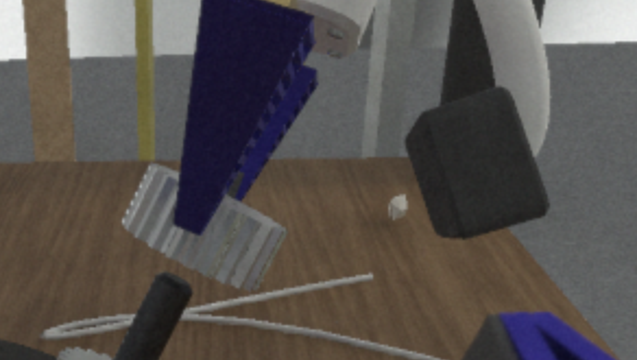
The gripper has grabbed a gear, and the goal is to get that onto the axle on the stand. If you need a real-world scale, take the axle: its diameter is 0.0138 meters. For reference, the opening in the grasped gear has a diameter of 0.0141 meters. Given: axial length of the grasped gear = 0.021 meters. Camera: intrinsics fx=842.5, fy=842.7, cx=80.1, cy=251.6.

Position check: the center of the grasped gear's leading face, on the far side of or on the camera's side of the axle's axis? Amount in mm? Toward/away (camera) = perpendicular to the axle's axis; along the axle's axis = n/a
Can't tell exactly from this view: probably between 17.0 mm to the camera's side and 0.0 mm. I'd look again from closer, or from another side.
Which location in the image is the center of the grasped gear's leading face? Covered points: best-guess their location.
(188, 254)
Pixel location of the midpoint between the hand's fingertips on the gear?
(200, 227)
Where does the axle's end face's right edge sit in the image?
(190, 285)
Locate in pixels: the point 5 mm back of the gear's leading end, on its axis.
(195, 241)
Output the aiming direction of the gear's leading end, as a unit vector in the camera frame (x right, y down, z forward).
[-0.43, 0.88, 0.20]
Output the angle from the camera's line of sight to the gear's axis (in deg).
81.6
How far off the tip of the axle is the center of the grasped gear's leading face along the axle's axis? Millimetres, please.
9.8 mm
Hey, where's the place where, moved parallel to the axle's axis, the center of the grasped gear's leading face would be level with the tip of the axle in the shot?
(175, 281)
